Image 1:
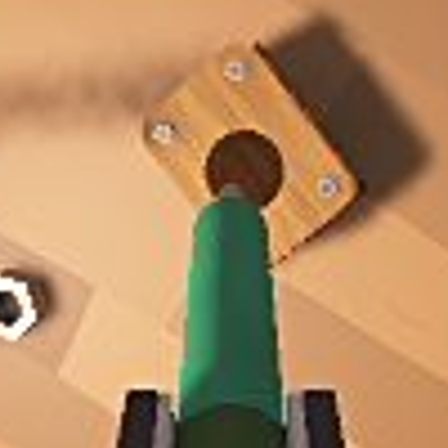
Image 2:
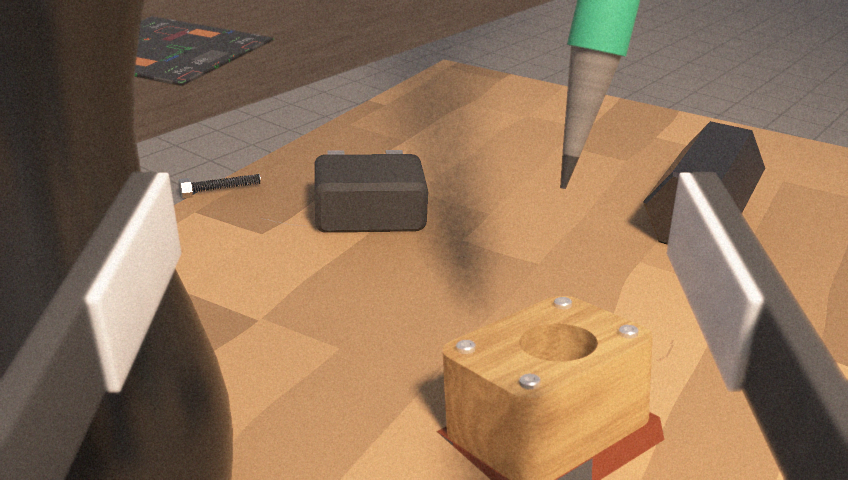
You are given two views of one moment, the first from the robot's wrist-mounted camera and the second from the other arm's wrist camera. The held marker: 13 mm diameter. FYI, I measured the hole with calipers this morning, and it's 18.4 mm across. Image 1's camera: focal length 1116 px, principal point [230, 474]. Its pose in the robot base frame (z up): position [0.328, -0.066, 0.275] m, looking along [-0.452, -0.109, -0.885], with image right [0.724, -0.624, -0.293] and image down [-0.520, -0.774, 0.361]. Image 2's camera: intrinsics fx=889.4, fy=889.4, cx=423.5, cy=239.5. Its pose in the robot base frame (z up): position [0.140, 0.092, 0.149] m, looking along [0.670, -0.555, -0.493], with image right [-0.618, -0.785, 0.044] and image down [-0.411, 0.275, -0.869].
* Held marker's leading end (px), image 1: [230, 182]
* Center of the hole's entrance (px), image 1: [244, 172]
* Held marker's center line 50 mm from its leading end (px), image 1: [230, 273]
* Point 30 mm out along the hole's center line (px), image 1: [220, 174]
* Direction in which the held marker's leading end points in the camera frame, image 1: [0.00, -0.51, 0.86]
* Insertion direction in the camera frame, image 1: [0.17, -0.27, 0.95]
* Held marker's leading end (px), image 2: [562, 188]
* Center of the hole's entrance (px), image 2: [558, 341]
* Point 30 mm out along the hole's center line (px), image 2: [558, 223]
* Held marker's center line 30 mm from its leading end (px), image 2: [595, 54]
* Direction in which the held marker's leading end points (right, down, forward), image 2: [-0.20, 0.96, 0.22]
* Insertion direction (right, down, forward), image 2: [0.06, 0.92, 0.38]
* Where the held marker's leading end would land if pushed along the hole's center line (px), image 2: [562, 335]
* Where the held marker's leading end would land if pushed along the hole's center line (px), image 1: [258, 178]

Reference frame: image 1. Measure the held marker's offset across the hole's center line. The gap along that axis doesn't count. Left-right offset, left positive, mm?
-3.3 mm

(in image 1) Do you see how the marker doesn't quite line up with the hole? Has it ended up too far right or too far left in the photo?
It's ended up too far right.

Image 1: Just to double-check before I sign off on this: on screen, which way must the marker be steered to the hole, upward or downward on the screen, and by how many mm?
Upward, 1.5 mm

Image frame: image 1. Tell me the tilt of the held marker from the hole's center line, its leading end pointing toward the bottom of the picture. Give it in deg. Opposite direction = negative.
-15

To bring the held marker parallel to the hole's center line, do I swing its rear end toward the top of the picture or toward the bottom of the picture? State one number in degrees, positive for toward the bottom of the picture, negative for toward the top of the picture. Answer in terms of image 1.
-15

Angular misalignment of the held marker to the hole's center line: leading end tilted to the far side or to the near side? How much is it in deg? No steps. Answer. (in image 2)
Near side, 12°

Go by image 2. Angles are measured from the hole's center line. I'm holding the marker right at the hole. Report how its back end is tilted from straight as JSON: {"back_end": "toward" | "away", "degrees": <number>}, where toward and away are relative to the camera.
{"back_end": "away", "degrees": 12}
